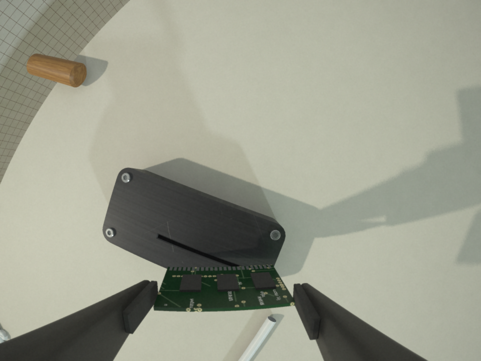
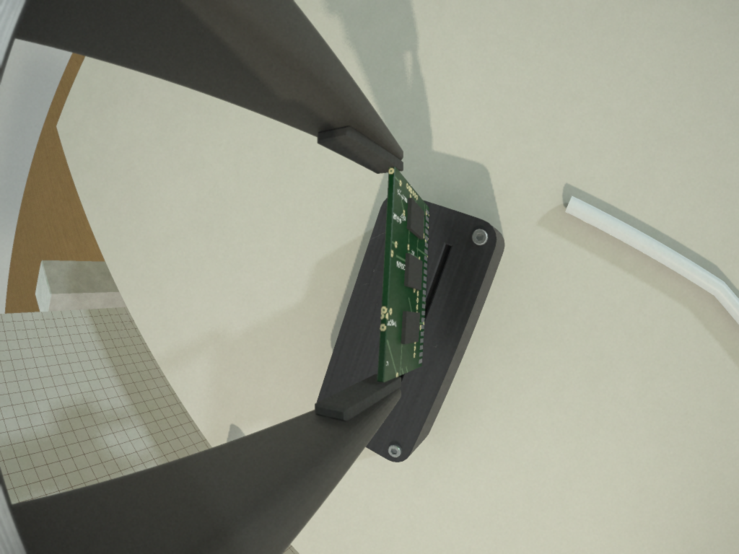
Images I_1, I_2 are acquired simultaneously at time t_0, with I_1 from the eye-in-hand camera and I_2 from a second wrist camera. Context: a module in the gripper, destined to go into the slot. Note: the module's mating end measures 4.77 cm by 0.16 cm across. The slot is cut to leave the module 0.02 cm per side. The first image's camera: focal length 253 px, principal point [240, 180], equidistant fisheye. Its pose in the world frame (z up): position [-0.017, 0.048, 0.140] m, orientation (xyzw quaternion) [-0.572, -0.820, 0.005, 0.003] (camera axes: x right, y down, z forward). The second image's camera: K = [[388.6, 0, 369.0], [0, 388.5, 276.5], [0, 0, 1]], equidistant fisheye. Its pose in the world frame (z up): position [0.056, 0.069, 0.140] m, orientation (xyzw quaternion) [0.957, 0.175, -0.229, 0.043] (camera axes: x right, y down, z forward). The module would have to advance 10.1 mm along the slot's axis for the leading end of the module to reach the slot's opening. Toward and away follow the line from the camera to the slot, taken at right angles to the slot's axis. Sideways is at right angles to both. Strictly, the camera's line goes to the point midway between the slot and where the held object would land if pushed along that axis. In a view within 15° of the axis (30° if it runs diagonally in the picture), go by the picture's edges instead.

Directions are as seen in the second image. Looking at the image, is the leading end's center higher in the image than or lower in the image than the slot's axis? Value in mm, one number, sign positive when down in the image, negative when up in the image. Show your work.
Leading end at [423, 285], slot at [423, 314]
Gap along the axis ≈ 10.1 mm
Pushed straight in, it lands at [433, 284]
Its miss has a component of 27.3 px up in the image
Scale that way ≈ 3.09 px/mm
Offset = 27.3 / 3.09 = 8.8 mm
Answer: -8.8
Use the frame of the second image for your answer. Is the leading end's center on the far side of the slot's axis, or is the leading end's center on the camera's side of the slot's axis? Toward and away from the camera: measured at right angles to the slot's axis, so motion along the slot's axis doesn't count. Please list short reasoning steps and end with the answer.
The second image: leading end at [423, 285], slot at [423, 314]
The first image: leading end at [220, 268], slot at [202, 254]
Let g be the gap along the axis, d the offset away from the second image's camera, and s the offset downward in the second image
s ≈ -8.8 mm
In the second image it looks -2.6 mm out along the axis: 0.34 g + 0.94 d + 0.1 s = -2.6
In the first image it looks 1.7 mm out along the axis: 0.31 g - 0.73 d + 0.61 s = 1.7
Solving: g = 10.0 mm, d = -5.4 mm
Answer: Camera's side
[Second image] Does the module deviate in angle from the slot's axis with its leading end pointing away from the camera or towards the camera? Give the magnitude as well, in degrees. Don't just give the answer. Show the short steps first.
Leading end at [423, 285]
30 mm back along its center line: [392, 273]
If it were straight, that would be at [380, 288]
The difference has a component of 13.7 px towards the camera
At about 4.06 px/mm, that's 13.7 / 4.06 = 3.4 mm
Its back end leans asin(3.4 / 30) = 7° that way, so its leading end points away from the camera
Answer: Away, 7°
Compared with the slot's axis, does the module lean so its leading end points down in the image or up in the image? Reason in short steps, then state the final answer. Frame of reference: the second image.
Leading end at [423, 285]
30 mm back along its center line: [392, 273]
If it were straight, that would be at [380, 288]
The difference has a component of 13.0 px up in the image
At about 4.44 px/mm, that's 13.0 / 4.44 = 2.9 mm
Its back end leans asin(2.9 / 30) = 6° that way, so its leading end points down in the image
Answer: Down
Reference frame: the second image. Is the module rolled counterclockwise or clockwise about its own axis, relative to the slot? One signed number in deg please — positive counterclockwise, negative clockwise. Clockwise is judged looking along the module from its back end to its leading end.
20
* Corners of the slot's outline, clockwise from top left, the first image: [158, 234], [248, 268], [247, 272], [157, 238]
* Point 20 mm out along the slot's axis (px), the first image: [195, 267]
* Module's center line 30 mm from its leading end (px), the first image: [224, 303]
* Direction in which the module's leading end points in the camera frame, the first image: [-0.12, -0.08, 0.99]
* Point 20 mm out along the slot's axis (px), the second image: [399, 321]
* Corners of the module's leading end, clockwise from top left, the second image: [424, 209], [429, 209], [422, 364], [416, 364]
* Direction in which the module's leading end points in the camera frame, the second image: [0.37, 0.11, 0.92]
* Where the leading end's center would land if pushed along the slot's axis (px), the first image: [222, 261]
